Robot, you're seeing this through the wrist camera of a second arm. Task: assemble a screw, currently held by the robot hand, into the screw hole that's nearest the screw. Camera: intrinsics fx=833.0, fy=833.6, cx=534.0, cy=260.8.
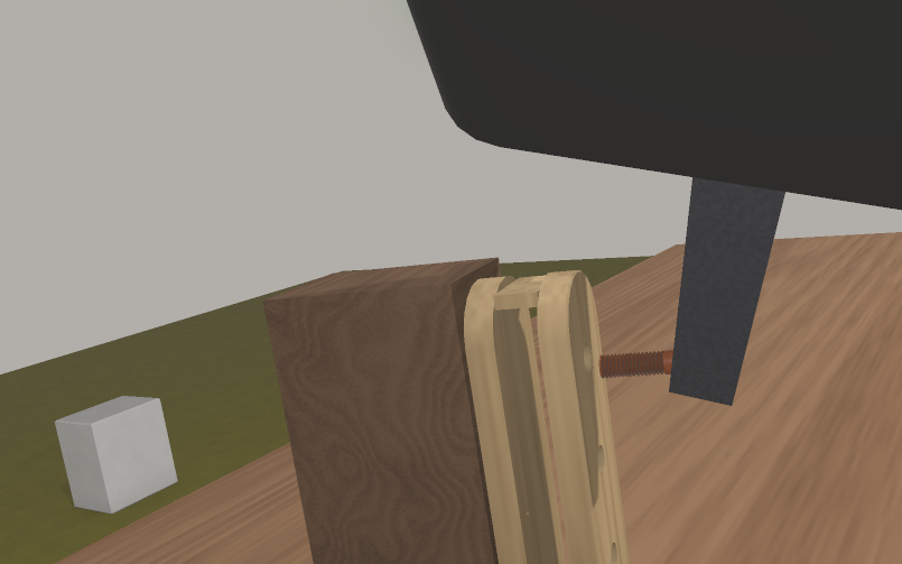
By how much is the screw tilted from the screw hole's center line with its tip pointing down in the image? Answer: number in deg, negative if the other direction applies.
1
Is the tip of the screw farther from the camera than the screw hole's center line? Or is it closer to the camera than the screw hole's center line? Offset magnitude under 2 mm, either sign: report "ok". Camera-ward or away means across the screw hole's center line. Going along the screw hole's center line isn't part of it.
ok
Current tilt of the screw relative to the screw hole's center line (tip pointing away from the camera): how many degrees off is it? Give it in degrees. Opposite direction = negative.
-2
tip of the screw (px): x=601, y=366
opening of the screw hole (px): x=587, y=358
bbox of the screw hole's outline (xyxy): [583, 343, 591, 372]
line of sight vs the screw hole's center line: 75°
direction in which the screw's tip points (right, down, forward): [-0.96, 0.10, 0.26]
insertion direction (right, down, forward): [-0.95, 0.09, 0.30]
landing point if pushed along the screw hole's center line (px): x=588, y=367
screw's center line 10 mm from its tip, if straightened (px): x=649, y=364
